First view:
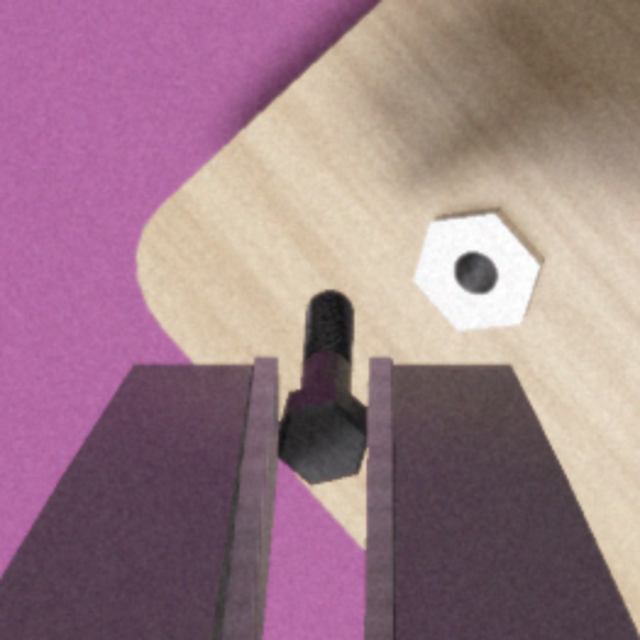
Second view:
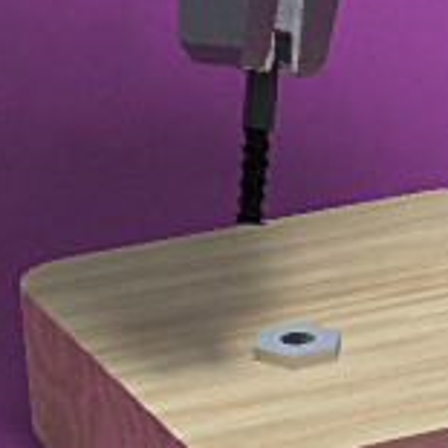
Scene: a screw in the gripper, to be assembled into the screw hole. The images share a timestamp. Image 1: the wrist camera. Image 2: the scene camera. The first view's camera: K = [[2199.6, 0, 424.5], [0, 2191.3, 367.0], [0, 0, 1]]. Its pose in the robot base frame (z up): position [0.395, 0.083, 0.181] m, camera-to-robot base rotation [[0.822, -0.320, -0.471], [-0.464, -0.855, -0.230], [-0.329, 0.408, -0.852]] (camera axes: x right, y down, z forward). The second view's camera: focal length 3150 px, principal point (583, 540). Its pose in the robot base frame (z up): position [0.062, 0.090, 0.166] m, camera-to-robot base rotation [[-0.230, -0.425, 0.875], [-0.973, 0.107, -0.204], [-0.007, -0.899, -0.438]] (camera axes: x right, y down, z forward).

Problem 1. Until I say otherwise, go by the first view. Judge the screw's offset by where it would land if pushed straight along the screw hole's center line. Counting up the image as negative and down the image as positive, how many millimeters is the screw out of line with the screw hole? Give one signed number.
-2.0 mm
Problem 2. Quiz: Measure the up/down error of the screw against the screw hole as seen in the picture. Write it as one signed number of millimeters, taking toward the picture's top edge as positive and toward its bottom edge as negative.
+2.0 mm
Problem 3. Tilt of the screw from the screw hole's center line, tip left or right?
Left
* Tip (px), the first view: (330, 310)
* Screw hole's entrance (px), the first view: (475, 273)
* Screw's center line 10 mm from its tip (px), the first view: (326, 384)
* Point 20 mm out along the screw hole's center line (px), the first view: (368, 401)
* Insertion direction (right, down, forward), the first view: [0.33, -0.41, 0.85]
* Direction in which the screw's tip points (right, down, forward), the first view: [-0.02, -0.44, 0.90]
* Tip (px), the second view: (249, 224)
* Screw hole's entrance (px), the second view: (297, 338)
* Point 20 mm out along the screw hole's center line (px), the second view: (287, 132)
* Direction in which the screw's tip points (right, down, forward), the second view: [-0.10, 0.99, 0.12]
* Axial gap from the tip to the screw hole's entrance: 12.9 mm
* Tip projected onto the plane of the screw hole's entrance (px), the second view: (256, 356)
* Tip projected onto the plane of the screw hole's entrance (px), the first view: (401, 235)
